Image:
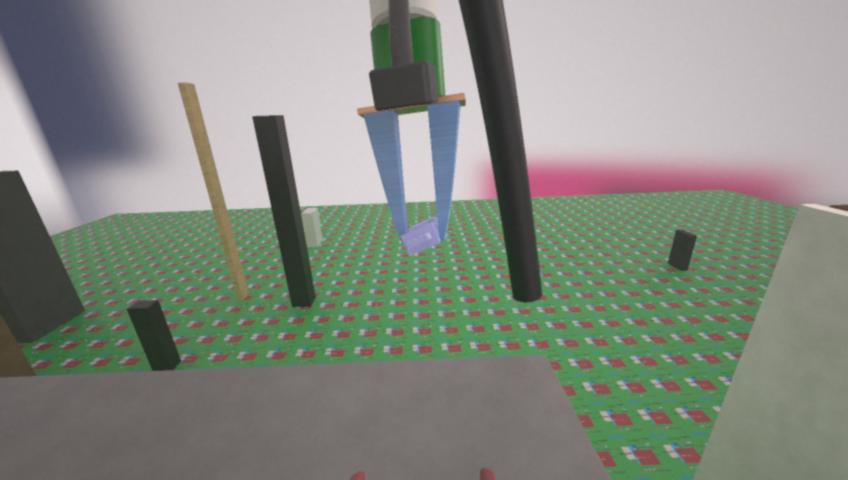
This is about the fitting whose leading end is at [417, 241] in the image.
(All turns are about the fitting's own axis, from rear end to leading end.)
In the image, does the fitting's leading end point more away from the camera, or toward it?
Toward
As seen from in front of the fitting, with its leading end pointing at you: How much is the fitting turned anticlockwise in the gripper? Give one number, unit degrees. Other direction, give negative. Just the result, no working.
20
